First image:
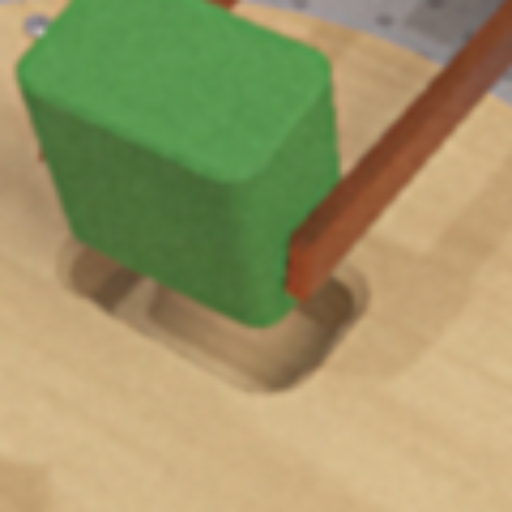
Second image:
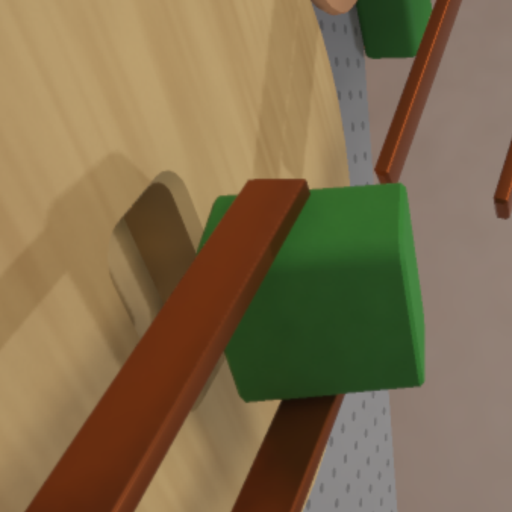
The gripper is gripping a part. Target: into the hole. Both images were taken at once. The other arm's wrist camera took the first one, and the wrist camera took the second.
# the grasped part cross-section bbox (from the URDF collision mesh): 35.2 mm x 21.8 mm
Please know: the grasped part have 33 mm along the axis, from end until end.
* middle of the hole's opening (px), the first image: (211, 277)
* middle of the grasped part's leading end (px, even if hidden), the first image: (206, 227)
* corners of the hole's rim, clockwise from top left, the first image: (52, 270), (154, 171), (370, 285), (276, 397)
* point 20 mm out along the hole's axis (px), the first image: (217, 176)
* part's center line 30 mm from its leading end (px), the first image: (173, 82)
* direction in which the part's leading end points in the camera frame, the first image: [0.14, 0.51, 0.85]
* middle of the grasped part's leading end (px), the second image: (229, 301)
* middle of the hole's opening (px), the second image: (180, 294)
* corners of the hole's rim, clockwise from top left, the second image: (172, 170), (235, 327), (186, 415), (106, 251)
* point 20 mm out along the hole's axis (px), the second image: (286, 294)
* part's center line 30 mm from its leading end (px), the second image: (397, 287)
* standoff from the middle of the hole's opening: 9.1 mm
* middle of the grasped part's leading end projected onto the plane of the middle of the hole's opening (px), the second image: (182, 301)
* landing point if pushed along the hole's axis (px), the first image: (203, 272)
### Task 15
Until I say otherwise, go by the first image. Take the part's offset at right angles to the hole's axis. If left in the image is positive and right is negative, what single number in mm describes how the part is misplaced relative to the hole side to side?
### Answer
+1.1 mm
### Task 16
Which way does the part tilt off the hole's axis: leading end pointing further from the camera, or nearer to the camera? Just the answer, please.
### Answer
further
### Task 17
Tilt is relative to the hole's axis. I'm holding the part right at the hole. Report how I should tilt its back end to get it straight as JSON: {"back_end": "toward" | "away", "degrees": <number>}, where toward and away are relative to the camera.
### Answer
{"back_end": "away", "degrees": 8}
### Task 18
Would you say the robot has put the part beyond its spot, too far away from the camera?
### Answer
Yes
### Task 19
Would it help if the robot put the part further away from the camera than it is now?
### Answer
No
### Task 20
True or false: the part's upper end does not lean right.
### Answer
true
